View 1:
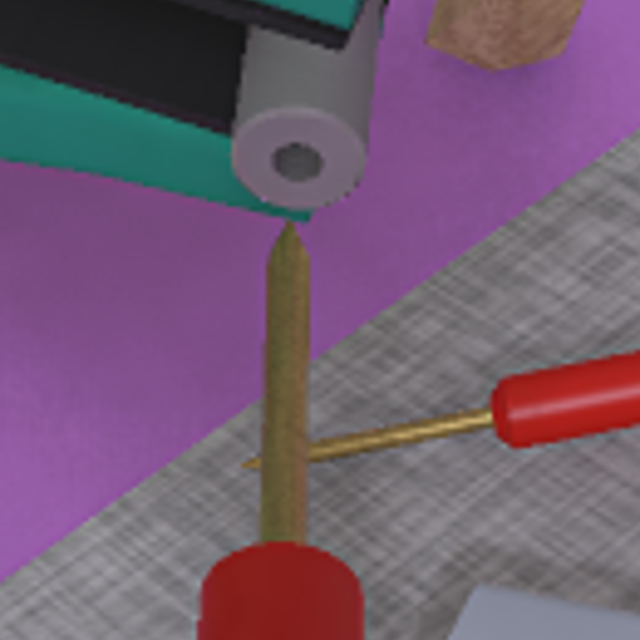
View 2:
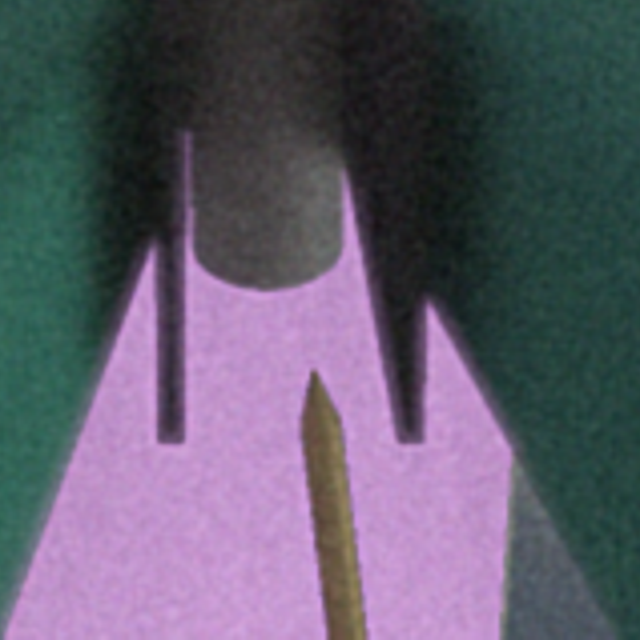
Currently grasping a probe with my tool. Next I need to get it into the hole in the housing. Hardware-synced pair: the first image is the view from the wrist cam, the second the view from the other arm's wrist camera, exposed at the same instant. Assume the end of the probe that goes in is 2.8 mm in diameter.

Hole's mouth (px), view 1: [297, 162]
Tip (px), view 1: [289, 222]
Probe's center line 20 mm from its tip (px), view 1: [285, 429]
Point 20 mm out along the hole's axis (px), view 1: [270, 375]
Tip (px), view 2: [314, 371]
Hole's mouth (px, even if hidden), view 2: [267, 249]
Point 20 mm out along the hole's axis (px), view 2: [270, 514]
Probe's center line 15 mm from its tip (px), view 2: [336, 552]
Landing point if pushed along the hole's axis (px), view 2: [313, 250]
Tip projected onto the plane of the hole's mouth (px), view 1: [301, 131]
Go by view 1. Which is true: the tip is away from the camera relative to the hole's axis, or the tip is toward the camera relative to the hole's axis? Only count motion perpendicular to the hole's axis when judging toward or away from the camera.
Toward
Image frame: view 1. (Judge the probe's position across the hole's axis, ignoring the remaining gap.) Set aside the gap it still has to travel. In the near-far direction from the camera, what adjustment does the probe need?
Move it farther from the camera.
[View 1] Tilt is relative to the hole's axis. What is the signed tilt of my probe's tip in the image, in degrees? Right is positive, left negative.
-3.8°
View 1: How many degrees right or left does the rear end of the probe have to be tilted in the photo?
3.8° left.
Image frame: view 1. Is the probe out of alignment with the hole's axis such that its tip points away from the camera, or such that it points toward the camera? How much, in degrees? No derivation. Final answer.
5.4° away
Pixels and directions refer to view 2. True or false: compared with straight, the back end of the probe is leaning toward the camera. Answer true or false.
false
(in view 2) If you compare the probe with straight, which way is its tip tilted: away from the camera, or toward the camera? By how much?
Toward the camera, 3.7 degrees
